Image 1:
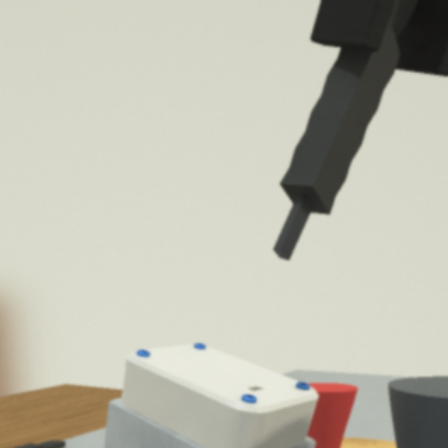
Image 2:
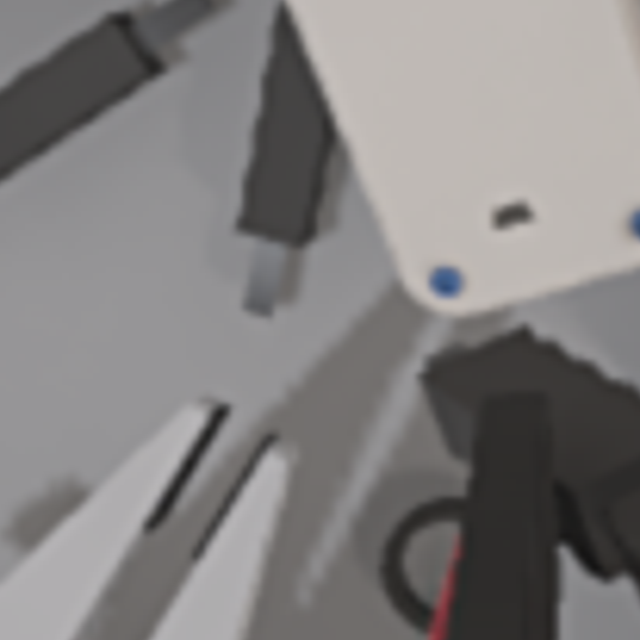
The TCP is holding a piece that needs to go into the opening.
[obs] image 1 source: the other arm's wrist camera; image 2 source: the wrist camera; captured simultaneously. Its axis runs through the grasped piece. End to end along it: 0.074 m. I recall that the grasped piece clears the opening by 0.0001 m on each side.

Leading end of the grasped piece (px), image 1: (280,254)
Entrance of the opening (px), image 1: (255,388)
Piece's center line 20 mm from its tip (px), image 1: (317,171)
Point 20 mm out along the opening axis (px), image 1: (272,312)
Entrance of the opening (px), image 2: (511,215)
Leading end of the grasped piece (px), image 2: (445,359)
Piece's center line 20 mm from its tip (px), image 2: (511,406)
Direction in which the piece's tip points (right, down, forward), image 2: [-0.41, -0.25, 0.88]
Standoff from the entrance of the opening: 0.0338 m
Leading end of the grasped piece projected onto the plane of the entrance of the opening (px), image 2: (478,236)
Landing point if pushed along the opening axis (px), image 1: (248,392)
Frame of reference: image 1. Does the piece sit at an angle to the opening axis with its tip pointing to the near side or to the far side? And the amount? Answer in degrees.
24.6 degrees to the near side
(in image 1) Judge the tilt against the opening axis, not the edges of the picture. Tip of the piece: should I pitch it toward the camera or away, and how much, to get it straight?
Away, 24.6°
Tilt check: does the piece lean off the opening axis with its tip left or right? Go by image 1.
Left
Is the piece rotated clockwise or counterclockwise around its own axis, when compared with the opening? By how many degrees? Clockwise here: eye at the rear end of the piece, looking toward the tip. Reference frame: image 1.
Hard to tell from this view: somewhere between 4.0 degrees clockwise and 25.0 degrees counterclockwise. I'd look again from closer, or from another side.
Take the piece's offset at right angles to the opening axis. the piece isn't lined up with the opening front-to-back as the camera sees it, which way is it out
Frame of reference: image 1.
forward, toward the camera
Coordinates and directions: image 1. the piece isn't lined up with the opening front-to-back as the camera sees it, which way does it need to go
back, away from the camera
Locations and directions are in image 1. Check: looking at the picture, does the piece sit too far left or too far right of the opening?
Too far left
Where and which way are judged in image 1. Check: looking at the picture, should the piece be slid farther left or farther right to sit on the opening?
Farther right
